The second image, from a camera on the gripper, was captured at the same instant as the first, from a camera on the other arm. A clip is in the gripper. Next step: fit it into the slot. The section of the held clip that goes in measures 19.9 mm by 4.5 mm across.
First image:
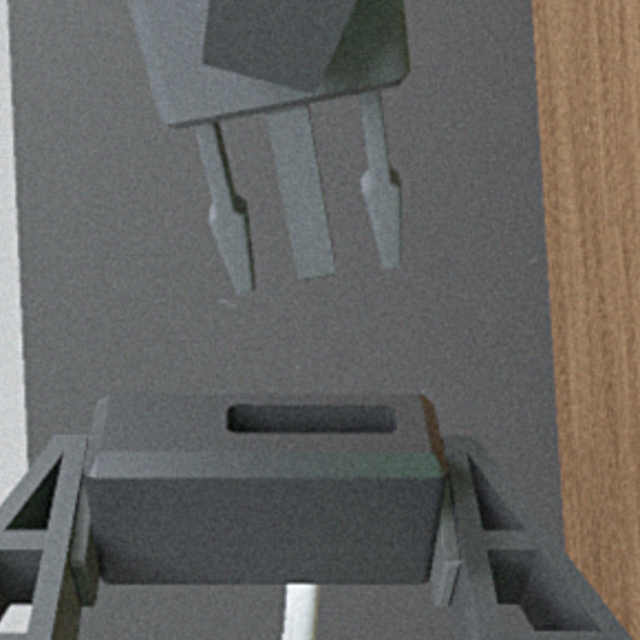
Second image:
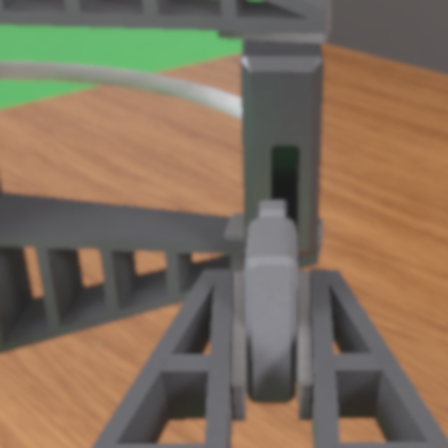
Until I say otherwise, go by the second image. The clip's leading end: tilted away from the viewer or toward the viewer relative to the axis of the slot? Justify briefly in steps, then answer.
Leading end at [272, 247]
30 mm back along its center line: [271, 312]
If it were straight, that would be at [272, 345]
The difference has a component of 30.7 px toward the viewer
At about 5.16 px/mm, that's 30.7 / 5.16 = 5.9 mm
Its rear end leans asin(5.9 / 30) = 11° that way, so its leading end points away from the viewer
Final answer: Away
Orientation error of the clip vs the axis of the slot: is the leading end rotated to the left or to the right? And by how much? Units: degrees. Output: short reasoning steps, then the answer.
Leading end at [272, 247]
30 mm back along its center line: [271, 312]
If it were straight, that would be at [272, 345]
The difference has a component of 0.6 px to the left
At about 6.4 px/mm, that's 0.6 / 6.4 = 0.1 mm
Its rear end leans asin(0.1 / 30) = 0° that way
Final answer: 0°
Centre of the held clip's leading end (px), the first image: [317, 269]
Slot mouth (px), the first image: [311, 418]
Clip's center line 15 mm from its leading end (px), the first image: [292, 136]
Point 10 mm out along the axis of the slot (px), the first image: [314, 351]
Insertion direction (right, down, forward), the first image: [-0.01, 0.75, 0.66]
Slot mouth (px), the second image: [285, 192]
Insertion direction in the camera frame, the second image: [-0.01, -0.58, 0.81]
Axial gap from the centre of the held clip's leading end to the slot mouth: 22.2 mm
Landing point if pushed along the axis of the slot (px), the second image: [272, 192]
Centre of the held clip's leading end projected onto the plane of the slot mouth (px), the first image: [311, 431]
